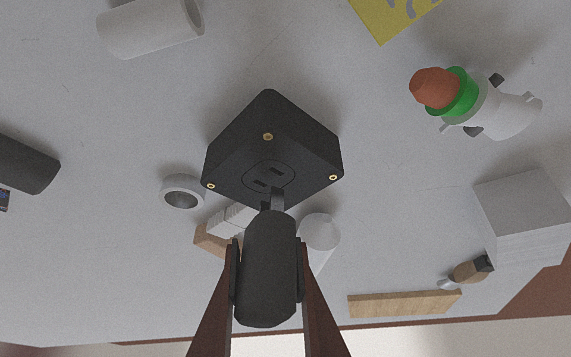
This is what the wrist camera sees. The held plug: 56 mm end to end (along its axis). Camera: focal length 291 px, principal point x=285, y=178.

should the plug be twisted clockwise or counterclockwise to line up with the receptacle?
clockwise

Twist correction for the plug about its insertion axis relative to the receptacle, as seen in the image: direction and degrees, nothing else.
clockwise 15°

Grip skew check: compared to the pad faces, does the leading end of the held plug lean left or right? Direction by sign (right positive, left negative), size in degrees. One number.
4

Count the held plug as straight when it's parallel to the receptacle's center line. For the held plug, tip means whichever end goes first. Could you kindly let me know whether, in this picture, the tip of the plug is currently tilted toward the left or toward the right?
The tip is tilted toward the right.

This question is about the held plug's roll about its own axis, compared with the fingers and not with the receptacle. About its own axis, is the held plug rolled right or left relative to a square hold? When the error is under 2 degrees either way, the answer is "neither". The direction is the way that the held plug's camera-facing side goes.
right

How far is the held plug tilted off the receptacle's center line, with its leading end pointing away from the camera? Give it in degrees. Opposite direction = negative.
3

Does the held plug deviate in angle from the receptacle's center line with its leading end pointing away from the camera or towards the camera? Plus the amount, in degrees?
3 degrees away

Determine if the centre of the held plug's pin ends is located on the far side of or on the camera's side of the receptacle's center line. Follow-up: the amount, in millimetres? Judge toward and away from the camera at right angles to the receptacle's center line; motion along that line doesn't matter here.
1.7 mm to the far side

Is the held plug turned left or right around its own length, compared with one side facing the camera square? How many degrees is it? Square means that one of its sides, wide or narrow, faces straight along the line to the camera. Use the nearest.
22 degrees right
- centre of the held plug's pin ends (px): x=272, y=195
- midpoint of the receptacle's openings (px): x=268, y=177
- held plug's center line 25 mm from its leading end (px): x=268, y=241

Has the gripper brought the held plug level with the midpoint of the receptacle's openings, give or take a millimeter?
no
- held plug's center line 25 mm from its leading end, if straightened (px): x=270, y=243
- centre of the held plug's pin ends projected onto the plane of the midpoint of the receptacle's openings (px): x=272, y=179
